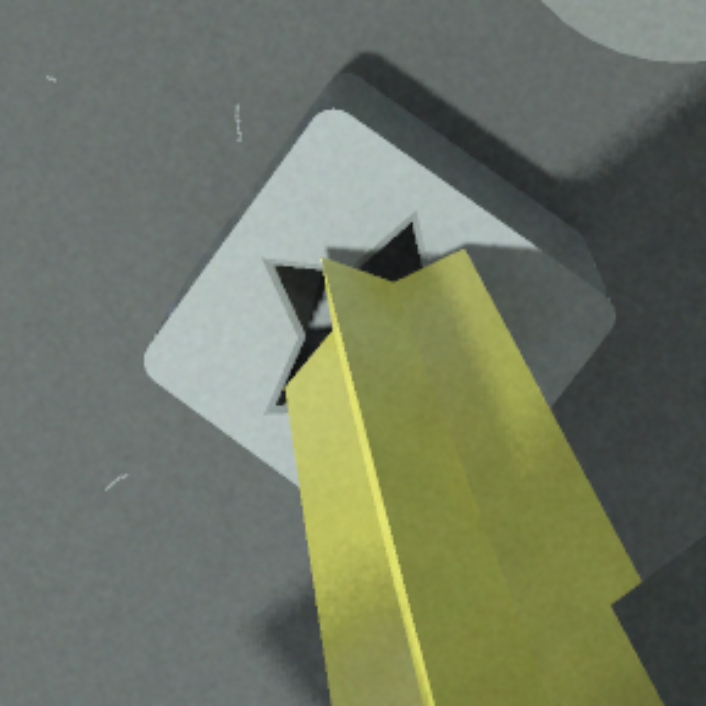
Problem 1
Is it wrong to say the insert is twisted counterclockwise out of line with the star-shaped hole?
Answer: Yes
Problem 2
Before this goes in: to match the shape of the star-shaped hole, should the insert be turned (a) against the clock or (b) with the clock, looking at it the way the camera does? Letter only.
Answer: a
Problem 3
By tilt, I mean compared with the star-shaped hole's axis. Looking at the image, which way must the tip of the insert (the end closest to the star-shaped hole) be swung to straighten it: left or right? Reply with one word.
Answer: right
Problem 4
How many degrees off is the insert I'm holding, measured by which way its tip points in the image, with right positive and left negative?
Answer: -7°
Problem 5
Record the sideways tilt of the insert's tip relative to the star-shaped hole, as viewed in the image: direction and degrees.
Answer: Left, 7°
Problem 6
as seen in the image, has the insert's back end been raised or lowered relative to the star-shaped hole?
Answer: it's been lowered.
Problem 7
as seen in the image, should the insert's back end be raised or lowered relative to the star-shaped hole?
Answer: it should be raised.
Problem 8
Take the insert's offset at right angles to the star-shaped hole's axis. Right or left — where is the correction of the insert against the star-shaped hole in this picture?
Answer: Left
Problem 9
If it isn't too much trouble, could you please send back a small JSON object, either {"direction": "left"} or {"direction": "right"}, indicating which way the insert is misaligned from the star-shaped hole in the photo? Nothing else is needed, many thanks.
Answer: {"direction": "right"}
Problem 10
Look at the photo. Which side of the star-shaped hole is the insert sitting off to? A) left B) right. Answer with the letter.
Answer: B
